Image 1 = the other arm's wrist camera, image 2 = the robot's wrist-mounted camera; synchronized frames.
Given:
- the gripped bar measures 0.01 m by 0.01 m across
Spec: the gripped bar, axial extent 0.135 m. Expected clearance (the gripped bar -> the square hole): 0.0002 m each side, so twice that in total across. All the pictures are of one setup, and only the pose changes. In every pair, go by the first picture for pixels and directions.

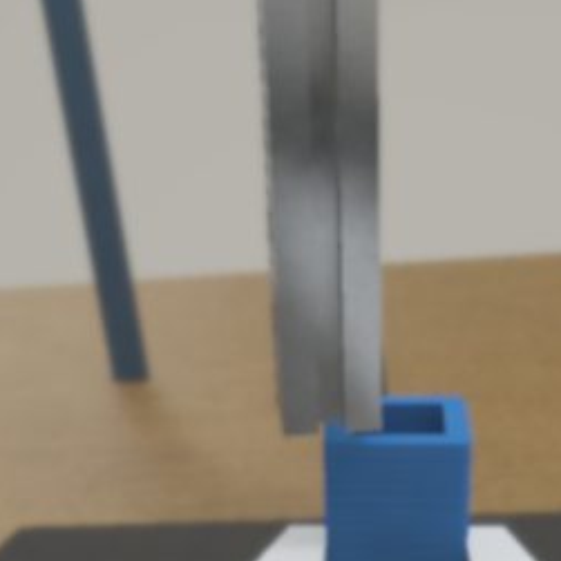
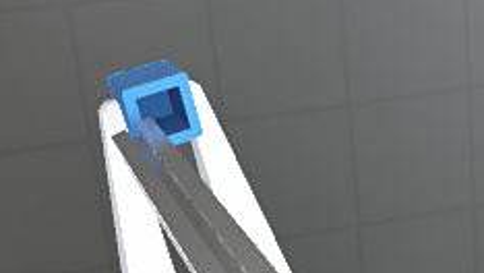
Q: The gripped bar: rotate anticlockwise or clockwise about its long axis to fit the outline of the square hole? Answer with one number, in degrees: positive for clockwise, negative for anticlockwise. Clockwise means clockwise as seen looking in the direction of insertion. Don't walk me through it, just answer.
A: 10
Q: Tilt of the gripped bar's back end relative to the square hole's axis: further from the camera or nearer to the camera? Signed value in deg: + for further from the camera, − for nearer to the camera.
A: -3
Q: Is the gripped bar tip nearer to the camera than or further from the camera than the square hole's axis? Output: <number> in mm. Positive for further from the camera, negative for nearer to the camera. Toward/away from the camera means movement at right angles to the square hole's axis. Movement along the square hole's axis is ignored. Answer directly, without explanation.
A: -5
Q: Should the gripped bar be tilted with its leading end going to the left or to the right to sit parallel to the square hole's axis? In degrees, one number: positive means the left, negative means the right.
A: 0

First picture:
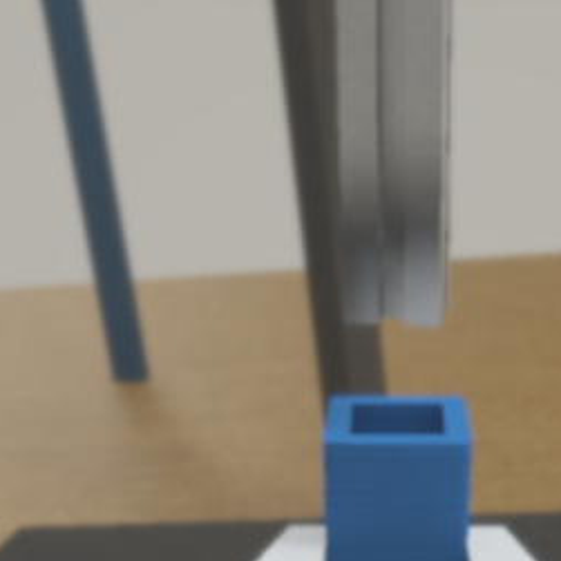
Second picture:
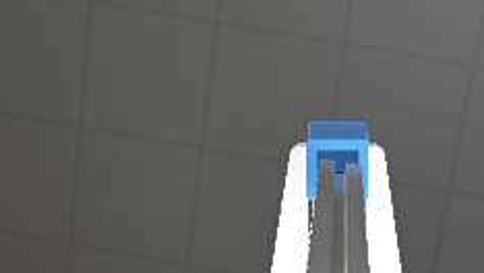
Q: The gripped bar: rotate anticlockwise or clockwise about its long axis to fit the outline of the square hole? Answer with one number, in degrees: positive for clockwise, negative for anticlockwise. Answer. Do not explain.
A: -8
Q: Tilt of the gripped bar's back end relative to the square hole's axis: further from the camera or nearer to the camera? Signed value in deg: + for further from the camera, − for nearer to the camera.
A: 2
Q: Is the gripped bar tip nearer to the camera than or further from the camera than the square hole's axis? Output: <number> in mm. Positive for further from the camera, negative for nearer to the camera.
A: 0
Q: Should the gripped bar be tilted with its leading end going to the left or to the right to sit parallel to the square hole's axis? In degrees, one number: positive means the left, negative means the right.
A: 1

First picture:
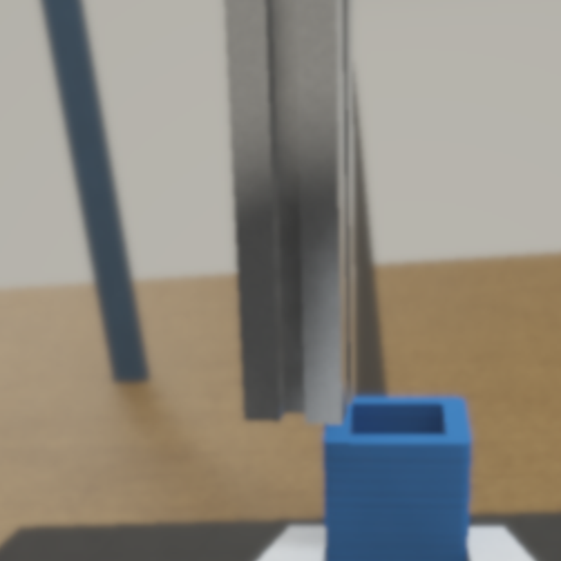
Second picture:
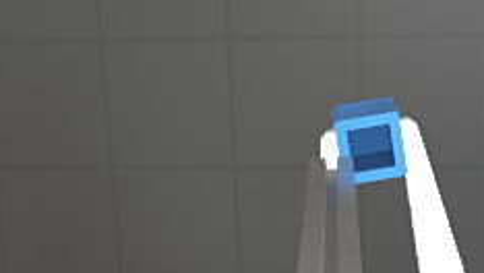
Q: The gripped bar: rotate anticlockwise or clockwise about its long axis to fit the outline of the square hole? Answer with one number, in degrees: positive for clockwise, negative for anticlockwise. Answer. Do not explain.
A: -6
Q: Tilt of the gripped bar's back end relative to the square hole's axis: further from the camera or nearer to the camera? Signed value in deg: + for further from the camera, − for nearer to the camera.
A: 0
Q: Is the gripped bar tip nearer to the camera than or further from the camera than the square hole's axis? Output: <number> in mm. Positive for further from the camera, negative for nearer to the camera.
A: -4
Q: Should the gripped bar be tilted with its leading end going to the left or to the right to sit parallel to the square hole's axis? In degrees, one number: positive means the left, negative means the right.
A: 0
